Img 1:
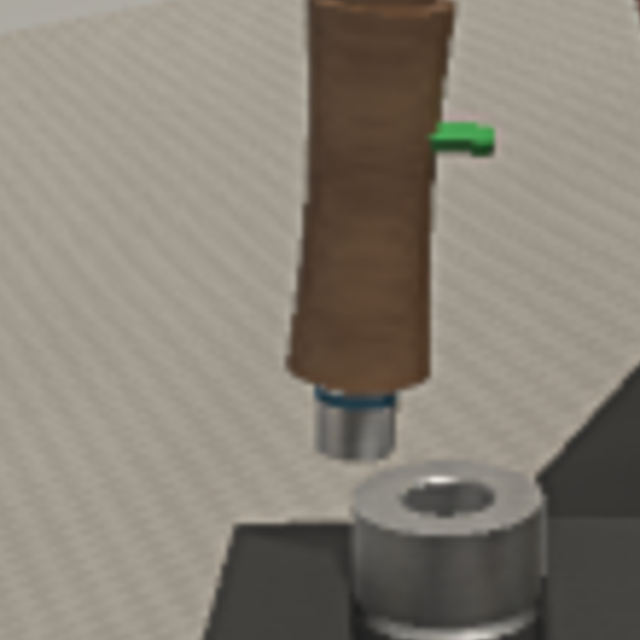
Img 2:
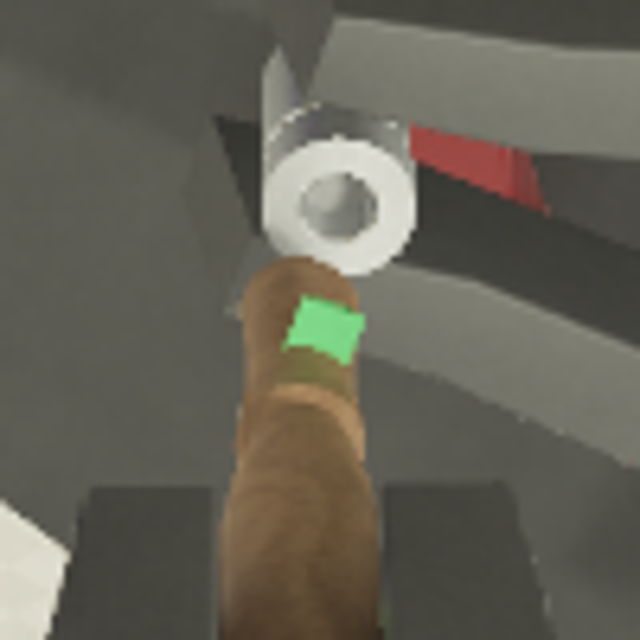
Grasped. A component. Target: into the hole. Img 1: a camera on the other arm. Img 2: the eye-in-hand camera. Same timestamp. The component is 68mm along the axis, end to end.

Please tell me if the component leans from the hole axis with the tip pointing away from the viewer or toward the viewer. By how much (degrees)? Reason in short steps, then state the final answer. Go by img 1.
Tip at (353, 449)
20 mm back along its center line: (372, 143)
If it were straight, that would be at (346, 145)
The difference has a component of 3.2 px away from the viewer
At about 4.42 px/mm, that's 3.2 / 4.42 = 0.7 mm
Its back end leans asin(0.7 / 20) = 2° that way, so its tip points toward the viewer
=> 2° toward
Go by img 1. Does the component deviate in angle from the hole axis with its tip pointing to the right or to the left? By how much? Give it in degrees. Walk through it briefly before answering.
Tip at (353, 449)
20 mm back along its center line: (372, 143)
If it were straight, that would be at (346, 145)
The difference has a component of 26.2 px to the right
At about 16.34 px/mm, that's 26.2 / 16.34 = 1.6 mm
Its back end leans asin(1.6 / 20) = 5° that way, so its tip points to the left
=> 5° left
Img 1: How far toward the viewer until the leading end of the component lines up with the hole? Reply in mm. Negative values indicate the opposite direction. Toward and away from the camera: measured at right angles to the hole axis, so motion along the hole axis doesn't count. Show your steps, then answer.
Img 1: tip at (353, 449), hole at (446, 496)
Img 2: tip at (300, 283), hole at (338, 208)
Let g be the gap along the axis, d the offset away from img 1's camera, and s the offset to the right in img 1
s ≈ -5.9 mm
In img 1 it looks 3.1 mm out along the axis: 0.92 g + 0.39 d + 0.01 s = 3.1
In img 2 it looks -3.3 mm across the axis (right is positive): -0.93 d + 0.36 s = -3.3
Solving: g = 2.9 mm, d = 1.3 mm
=> 1.3
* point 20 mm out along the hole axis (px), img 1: (443, 195)
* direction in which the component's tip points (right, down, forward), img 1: [-0.08, 0.95, 0.30]
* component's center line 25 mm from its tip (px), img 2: (300, 420)
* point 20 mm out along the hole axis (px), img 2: (344, 330)
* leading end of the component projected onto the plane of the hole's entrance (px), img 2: (299, 267)
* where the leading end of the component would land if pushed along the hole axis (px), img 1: (354, 490)
